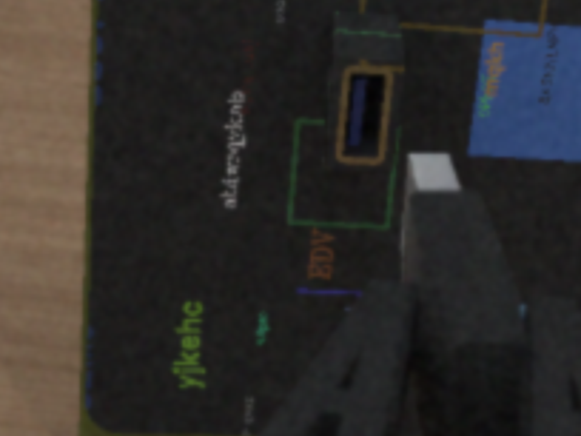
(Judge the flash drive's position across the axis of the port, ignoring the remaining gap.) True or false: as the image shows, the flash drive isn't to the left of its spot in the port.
True
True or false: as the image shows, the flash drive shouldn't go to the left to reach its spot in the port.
False
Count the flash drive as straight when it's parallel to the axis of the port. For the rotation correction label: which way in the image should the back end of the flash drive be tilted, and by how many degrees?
Left, 3.7°
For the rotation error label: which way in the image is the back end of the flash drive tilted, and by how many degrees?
Right, 3.7°
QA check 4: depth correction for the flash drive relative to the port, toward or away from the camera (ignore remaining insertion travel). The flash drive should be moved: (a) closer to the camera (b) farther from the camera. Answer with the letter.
b
